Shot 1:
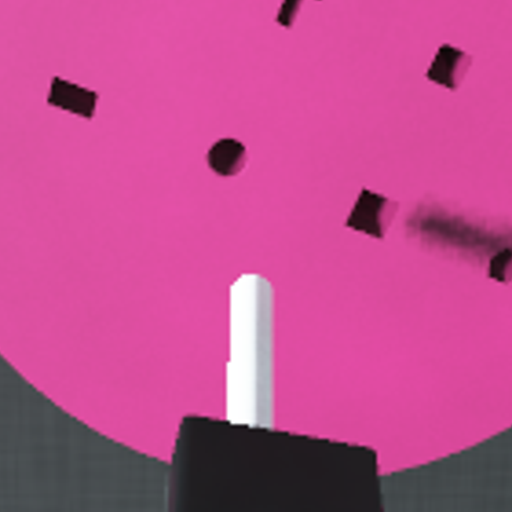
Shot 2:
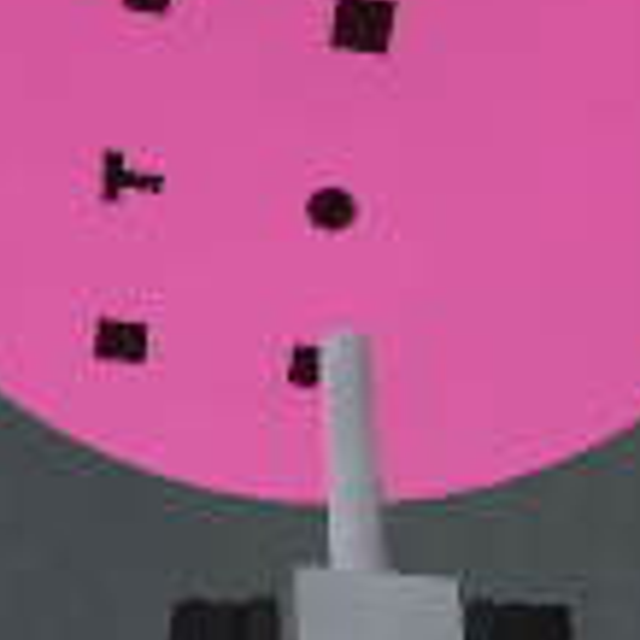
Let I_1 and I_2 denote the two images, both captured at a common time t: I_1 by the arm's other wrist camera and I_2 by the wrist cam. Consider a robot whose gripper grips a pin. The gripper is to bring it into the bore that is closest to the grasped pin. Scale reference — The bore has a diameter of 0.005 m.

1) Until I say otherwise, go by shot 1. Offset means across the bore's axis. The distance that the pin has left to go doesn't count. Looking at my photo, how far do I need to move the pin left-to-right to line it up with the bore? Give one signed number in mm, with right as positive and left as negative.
-2.9 mm
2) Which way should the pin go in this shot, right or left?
It should go left.
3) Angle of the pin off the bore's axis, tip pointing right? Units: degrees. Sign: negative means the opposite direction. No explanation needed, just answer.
0.9
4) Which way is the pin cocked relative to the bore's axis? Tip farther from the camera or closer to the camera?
closer
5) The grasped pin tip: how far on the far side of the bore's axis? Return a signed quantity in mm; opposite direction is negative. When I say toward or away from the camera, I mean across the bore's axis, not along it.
2.5
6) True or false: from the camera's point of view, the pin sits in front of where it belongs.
False
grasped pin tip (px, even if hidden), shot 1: [252, 289]
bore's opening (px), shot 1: [228, 158]
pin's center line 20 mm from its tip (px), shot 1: [250, 404]
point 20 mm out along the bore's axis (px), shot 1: [227, 236]
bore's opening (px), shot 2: [331, 209]
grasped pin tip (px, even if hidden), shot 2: [343, 344]
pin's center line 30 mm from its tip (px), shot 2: [359, 569]
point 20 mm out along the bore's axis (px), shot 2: [327, 325]
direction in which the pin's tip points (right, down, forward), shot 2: [-0.06, -0.75, 0.66]
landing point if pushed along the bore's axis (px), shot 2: [348, 181]
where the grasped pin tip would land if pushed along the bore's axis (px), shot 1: [250, 176]
